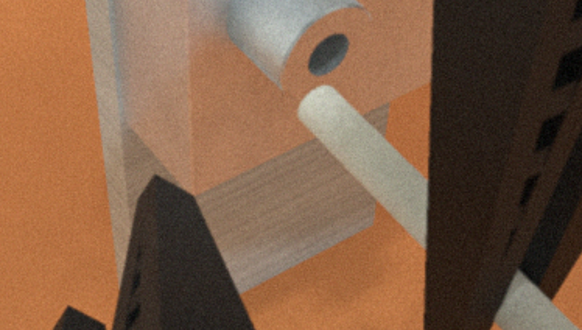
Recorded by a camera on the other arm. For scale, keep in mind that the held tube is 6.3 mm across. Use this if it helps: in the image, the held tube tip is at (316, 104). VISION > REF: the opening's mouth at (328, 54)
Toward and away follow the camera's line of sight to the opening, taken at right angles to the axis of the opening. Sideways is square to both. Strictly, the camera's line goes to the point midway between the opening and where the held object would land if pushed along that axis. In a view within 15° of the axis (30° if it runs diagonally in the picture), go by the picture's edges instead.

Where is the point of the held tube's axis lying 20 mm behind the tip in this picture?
(406, 195)
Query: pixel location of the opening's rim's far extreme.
(338, 64)
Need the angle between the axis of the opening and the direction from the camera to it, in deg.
54
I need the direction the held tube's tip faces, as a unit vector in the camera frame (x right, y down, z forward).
[-0.49, -0.64, 0.59]
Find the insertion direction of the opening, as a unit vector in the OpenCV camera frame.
[-0.51, -0.63, 0.58]
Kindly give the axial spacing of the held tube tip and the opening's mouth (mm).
7.0
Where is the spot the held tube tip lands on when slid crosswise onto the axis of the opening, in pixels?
(358, 82)
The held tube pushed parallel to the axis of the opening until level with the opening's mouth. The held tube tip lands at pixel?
(287, 76)
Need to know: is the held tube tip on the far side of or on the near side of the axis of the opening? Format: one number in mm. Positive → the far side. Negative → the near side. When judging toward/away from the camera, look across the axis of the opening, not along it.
-3.7
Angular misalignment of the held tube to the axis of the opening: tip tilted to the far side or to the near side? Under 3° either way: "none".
none
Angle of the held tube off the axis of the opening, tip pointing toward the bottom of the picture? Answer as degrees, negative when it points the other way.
-1
